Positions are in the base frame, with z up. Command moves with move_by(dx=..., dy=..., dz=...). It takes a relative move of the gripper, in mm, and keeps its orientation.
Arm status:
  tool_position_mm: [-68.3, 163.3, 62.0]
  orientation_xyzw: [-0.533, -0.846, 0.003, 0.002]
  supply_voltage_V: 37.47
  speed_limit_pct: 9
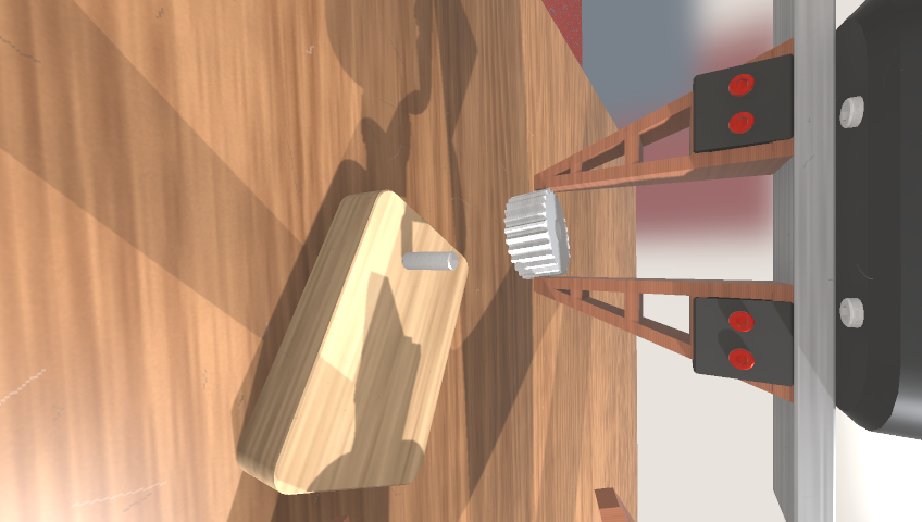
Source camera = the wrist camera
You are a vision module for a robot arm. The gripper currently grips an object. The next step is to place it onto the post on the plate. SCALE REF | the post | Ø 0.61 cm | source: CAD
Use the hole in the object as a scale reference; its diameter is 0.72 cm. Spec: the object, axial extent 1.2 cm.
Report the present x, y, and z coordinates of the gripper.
[-68.3, 163.3, 62.0]
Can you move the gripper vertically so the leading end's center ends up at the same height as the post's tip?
move_by(dx=0.0, dy=0.0, dz=-18.7)
